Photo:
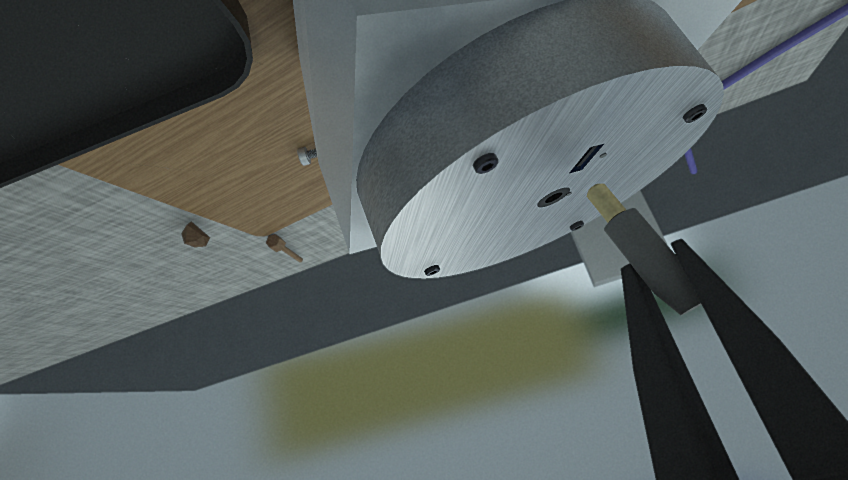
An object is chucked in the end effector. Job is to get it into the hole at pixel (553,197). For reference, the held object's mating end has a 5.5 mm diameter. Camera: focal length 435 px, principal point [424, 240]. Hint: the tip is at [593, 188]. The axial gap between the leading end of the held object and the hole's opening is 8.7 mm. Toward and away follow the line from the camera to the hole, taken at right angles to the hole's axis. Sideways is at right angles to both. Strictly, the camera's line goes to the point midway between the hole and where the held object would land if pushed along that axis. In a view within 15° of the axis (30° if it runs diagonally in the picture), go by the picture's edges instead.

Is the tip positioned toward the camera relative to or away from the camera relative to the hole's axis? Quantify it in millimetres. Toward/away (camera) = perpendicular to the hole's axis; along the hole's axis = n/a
Toward, 17 mm
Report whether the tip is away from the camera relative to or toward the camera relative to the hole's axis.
Toward
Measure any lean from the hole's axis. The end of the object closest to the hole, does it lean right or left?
It leans left.
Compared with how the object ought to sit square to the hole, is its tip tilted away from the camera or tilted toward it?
Away from the camera
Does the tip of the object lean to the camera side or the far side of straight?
It leans to the far side, by 5°.
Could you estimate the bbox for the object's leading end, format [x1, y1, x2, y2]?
[587, 183, 600, 193]
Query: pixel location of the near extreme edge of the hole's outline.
[551, 195]
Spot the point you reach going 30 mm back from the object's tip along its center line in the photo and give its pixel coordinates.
[671, 281]
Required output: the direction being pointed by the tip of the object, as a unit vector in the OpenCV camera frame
[-0.42, -0.78, 0.46]
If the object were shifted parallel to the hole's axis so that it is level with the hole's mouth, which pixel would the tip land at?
[578, 162]
